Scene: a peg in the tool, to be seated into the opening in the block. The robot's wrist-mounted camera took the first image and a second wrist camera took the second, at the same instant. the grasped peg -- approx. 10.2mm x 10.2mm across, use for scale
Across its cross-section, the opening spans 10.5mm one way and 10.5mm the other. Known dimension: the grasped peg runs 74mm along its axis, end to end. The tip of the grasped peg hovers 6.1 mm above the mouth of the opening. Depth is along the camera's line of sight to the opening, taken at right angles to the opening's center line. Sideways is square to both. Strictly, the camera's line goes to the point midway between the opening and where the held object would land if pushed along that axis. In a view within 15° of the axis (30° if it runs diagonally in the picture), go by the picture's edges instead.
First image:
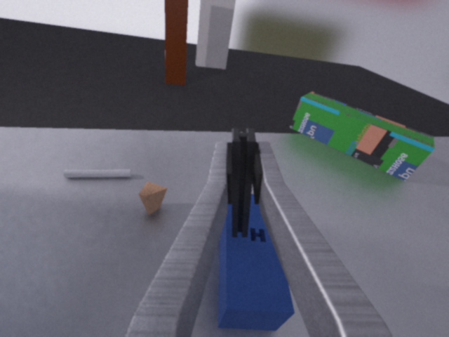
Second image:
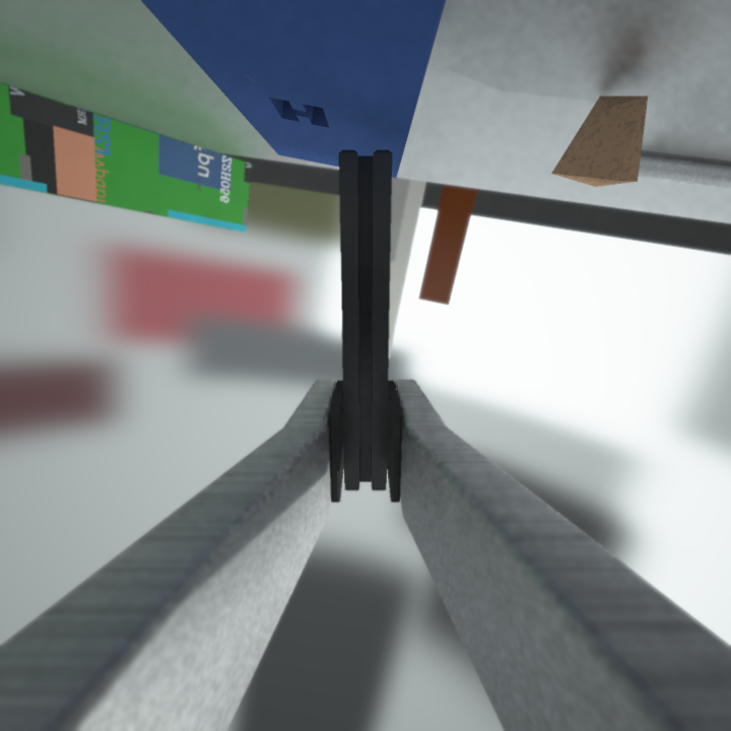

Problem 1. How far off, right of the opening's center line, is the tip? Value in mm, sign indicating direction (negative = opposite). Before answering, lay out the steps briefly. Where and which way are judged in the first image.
Tip at [239, 230], opening at [257, 234]
Gap along the axis ≈ 6.1 mm
Pushed straight in, it lands at [237, 236]
Its miss has a component of 18.4 px left
Scale that way ≈ 1.49 px/mm
Offset = 18.4 / 1.49 = 12.3 mm
Final answer: -12.3
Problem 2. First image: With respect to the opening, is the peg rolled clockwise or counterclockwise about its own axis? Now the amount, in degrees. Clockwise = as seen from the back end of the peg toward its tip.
clockwise, 1 deg
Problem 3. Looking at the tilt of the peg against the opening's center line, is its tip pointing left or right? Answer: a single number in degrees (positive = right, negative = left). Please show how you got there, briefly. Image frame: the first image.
Tip at [239, 230]
50 mm back along its center line: [241, 175]
If it were straight, that would be at [258, 174]
The difference has a component of 15.1 px left
At about 1.95 px/mm, that's 15.1 / 1.95 = 7.7 mm
Its back end leans asin(7.7 / 50) = 9° that way, so its tip points right
Final answer: 9
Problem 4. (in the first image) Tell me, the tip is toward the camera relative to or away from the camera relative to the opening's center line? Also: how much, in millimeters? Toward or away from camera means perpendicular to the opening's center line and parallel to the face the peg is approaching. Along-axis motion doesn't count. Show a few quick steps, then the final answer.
The first image: tip at [239, 230], opening at [257, 234]
The second image: tip at [365, 157], opening at [301, 113]
Let g be the gap along the axis, d the offset away from the first image's camera, and s the offset to the right in the first image
s ≈ -12.4 mm
In the first image it looks -3.2 mm out along the axis: 0.61 g + 0.79 d + 0.05 s = -3.2
In the second image it looks 4.2 mm out along the axis: 0.96 g + 0.28 d - 0.05 s = 4.2
Solving: g = 6.0 mm, d = -7.9 mm
Final answer: toward, 7.9 mm
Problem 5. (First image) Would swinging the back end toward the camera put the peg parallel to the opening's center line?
no
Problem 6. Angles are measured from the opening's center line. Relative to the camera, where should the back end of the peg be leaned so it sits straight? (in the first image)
Away from the camera
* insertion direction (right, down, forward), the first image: [-0.16, 0.77, 0.62]
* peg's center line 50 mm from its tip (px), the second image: [365, 390]
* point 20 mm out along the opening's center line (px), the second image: [289, 217]
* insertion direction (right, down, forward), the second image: [0.18, -0.94, -0.28]
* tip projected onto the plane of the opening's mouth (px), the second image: [371, 122]
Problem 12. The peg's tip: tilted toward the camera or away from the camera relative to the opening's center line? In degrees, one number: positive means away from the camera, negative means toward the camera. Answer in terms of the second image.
3
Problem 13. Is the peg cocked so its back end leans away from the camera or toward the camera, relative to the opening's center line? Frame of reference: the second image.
toward
